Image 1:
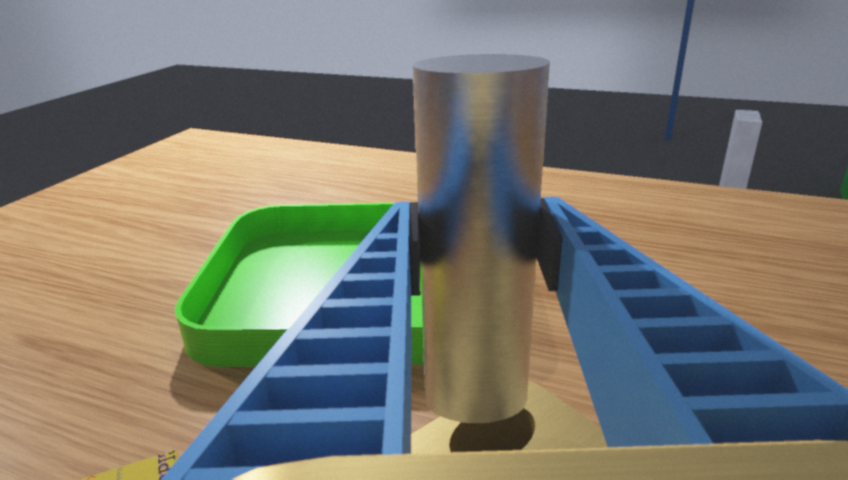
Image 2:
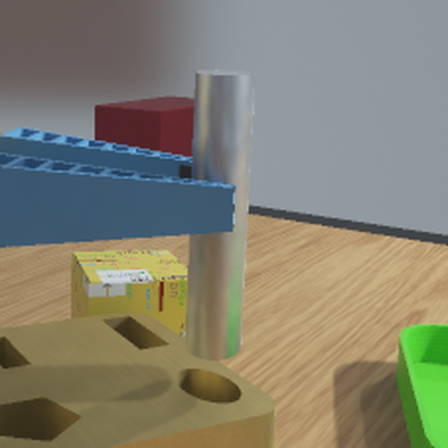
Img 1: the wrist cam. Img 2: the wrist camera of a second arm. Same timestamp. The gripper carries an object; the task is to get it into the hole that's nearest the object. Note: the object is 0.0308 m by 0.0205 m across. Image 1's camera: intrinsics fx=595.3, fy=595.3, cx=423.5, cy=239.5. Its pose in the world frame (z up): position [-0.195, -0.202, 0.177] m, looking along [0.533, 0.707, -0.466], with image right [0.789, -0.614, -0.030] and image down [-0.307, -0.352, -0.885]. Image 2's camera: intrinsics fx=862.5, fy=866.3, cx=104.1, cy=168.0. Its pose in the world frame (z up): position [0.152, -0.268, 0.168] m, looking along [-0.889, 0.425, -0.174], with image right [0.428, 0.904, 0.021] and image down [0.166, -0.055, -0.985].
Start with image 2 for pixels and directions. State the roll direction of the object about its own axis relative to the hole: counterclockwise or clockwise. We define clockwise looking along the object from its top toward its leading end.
Clockwise
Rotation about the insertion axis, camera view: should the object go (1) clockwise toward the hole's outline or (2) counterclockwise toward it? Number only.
2
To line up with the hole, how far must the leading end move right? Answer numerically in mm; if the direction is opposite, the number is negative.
-1.4
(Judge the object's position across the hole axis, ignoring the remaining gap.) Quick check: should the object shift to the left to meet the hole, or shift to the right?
It should shift to the left.
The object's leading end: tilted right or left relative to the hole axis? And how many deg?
0.0°
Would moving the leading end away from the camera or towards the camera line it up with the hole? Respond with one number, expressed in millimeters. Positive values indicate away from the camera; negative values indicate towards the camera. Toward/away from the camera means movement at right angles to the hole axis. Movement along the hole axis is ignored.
-5.2
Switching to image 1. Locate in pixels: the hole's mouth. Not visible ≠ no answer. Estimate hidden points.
(492, 433)
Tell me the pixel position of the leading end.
(476, 398)
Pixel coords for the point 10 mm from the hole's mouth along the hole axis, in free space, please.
(493, 409)
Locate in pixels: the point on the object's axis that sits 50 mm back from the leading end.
(478, 253)
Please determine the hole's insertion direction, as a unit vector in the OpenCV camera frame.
[0.03, 0.88, 0.47]
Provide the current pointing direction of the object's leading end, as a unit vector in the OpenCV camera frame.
[0.03, 0.88, 0.47]
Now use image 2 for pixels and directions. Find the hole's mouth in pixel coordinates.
(207, 385)
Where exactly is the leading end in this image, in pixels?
(213, 344)
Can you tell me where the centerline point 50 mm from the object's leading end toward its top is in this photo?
(219, 210)
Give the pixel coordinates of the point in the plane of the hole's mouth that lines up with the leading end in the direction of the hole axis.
(211, 379)
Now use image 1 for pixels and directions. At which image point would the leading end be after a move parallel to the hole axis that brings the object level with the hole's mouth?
(475, 431)
